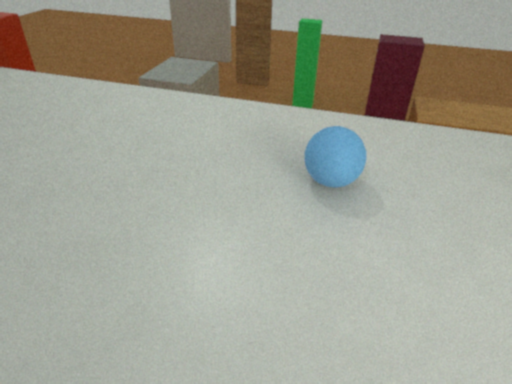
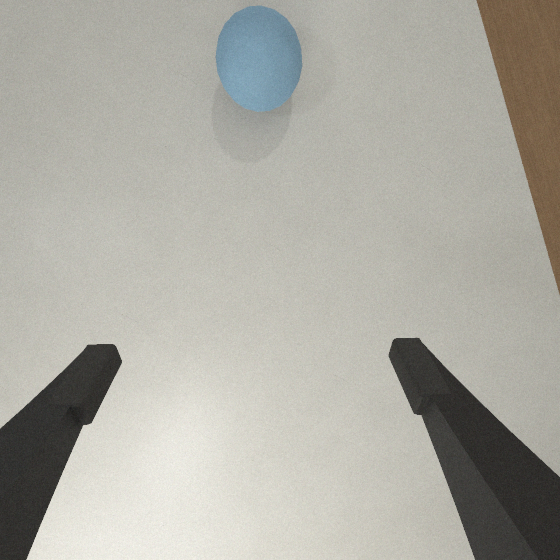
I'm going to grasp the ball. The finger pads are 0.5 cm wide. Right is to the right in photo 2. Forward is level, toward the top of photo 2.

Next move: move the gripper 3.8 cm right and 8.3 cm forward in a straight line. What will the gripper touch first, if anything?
Nothing
